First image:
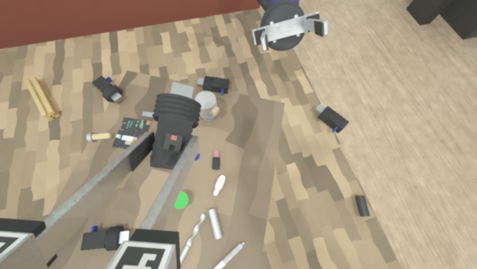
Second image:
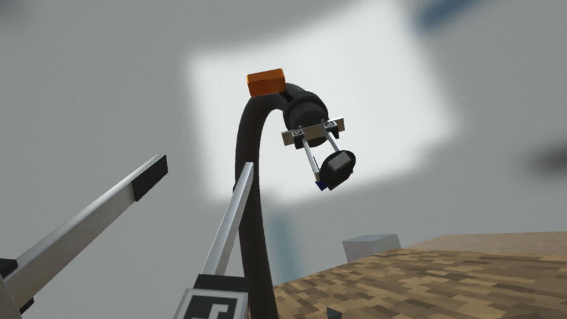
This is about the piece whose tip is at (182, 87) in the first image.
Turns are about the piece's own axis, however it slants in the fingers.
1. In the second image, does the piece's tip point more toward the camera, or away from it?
Toward
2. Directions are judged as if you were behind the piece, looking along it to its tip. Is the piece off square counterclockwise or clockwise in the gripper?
Clockwise
